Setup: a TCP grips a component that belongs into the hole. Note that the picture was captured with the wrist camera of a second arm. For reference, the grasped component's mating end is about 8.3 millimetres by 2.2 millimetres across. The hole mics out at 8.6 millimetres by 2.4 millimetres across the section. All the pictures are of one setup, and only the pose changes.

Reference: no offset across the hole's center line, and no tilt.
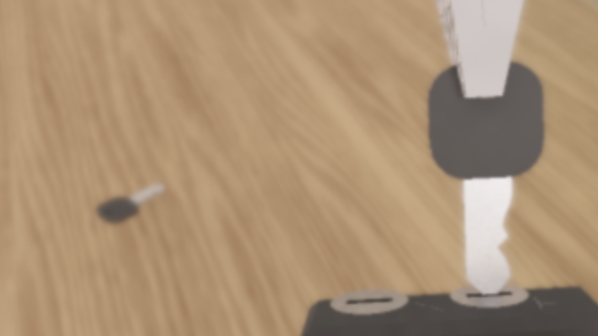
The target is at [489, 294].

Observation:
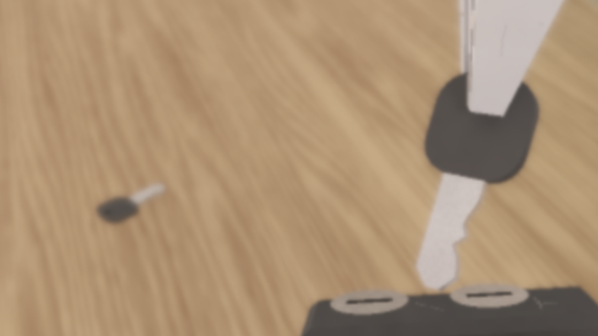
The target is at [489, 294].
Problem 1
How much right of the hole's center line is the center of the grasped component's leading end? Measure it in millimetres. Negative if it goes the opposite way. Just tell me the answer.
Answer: -10.2
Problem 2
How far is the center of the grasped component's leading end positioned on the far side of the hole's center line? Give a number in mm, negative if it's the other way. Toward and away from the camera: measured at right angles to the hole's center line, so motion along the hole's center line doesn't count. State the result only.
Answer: -1.4
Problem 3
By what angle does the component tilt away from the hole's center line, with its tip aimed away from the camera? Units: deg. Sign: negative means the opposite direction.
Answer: -18
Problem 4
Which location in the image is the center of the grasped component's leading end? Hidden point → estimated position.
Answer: [433, 288]
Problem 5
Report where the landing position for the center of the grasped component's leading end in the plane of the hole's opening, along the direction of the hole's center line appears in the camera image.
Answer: [433, 298]
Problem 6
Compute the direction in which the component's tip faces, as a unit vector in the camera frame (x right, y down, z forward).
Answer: [-0.28, 0.96, -0.07]

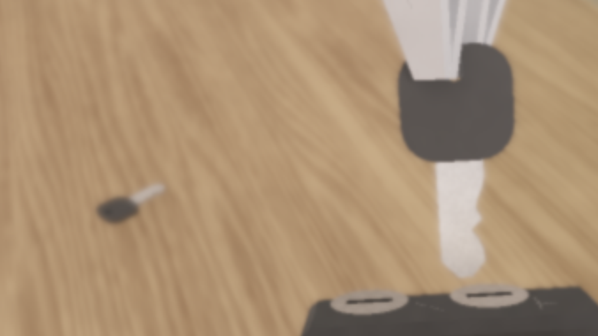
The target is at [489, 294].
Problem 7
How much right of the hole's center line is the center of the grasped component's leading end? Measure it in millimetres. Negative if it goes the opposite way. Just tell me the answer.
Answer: -4.2
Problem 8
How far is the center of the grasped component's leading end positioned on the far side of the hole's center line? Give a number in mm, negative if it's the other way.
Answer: 0.1
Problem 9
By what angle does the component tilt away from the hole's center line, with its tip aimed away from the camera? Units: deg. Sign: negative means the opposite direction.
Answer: 0
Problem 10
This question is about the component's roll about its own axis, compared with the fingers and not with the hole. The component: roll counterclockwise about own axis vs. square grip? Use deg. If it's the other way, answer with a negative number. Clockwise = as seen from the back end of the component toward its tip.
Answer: 24
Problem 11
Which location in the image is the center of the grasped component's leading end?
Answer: [465, 275]
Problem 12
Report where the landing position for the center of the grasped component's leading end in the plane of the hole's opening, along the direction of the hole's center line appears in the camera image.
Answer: [466, 294]
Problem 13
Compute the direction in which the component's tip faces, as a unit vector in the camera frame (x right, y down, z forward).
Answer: [0.07, 0.97, 0.22]

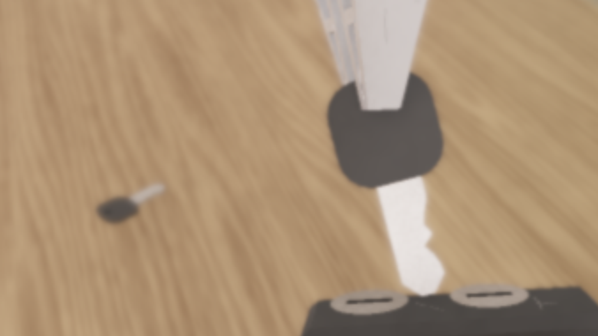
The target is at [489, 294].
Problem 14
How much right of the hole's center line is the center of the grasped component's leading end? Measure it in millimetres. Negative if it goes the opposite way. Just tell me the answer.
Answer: -11.2
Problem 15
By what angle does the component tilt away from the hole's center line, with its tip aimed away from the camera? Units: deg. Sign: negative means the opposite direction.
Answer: -10
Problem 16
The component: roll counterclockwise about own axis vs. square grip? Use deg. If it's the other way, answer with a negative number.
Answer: -18
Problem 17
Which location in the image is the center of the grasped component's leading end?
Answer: [428, 293]
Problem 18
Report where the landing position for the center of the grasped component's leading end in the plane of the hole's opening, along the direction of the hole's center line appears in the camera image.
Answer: [428, 296]
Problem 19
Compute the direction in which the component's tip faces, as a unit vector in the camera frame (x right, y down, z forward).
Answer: [0.25, 0.97, 0.02]
